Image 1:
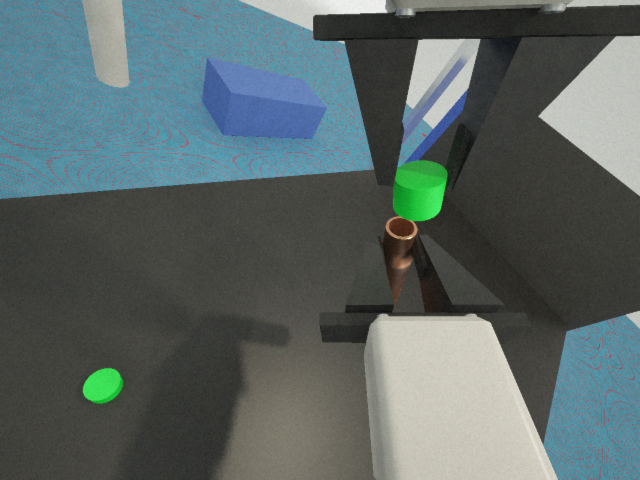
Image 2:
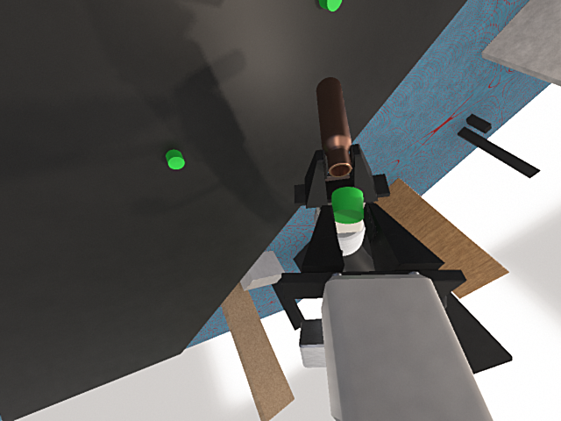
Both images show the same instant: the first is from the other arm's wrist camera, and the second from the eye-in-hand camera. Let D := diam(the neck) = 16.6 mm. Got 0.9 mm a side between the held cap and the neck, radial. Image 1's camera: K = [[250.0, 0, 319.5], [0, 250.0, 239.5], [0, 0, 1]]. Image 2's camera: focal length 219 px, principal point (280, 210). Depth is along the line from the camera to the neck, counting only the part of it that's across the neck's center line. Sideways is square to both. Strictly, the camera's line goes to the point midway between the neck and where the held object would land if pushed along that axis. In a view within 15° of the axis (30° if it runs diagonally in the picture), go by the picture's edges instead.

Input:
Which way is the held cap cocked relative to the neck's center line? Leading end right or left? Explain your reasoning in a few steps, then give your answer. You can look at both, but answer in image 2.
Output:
Leading end at (347, 195)
10 mm back along its center line: (347, 207)
If it were straight, that would be at (349, 207)
The difference has a component of 1.9 px left
At about 1.53 px/mm, that's 1.9 / 1.53 = 1.2 mm
Its back end leans asin(1.2 / 10) = 7° that way, so its leading end points right
Answer: right
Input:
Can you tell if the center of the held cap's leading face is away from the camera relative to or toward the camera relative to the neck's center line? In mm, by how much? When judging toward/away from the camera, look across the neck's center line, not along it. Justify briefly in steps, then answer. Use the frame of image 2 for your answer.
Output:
Image 2: leading end at (347, 195), neck at (340, 170)
Image 1: leading end at (416, 205), neck at (401, 227)
Let g be the gap along the axis, d the offset away from image 2's camera, and s the offset to the right in image 2
s ≈ 2.4 mm
In image 2 it looks 17.8 mm out along the axis: 0.81 g + 0.59 d - 0.01 s = 17.8
In image 1 it looks 11.3 mm out along the axis: 0.69 g - 0.65 d + 0.32 s = 11.3
Solving: g = 19.1 mm, d = 4.0 mm
Answer: away, 4.0 mm
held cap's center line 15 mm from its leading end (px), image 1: (419, 179)
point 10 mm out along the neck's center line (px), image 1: (405, 214)
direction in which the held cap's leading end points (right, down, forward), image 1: [0.19, 0.66, 0.73]
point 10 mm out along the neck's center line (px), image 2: (341, 182)
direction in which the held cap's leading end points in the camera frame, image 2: [0.15, -0.87, 0.47]
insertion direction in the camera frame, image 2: [0.01, -0.89, 0.46]
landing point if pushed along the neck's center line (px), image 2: (343, 173)
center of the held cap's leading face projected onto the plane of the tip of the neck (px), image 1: (407, 232)
